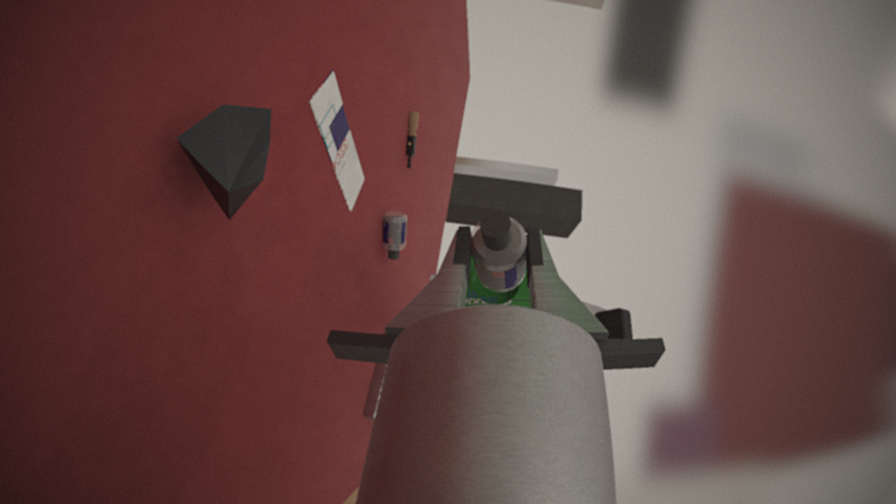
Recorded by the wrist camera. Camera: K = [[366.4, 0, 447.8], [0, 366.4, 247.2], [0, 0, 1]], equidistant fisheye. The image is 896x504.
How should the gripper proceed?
Tilt the held object's back end 3.3 degrees right, pivoting on its leading end. Shift the held object 2.6 mm left and 0.6 mm closer to the camera. Then push it straight in.
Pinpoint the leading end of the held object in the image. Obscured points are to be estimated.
[501, 270]
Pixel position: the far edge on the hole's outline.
[496, 260]
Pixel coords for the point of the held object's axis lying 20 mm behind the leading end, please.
[499, 253]
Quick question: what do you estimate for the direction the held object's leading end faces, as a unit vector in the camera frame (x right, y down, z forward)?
[0.18, 0.44, 0.88]
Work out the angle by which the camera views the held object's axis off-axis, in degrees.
22.6
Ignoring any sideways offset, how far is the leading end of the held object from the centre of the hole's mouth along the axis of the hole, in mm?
14.9 mm
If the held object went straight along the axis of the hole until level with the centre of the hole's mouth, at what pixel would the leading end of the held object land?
[500, 281]
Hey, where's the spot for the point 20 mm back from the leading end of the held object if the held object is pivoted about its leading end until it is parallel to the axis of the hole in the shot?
[501, 253]
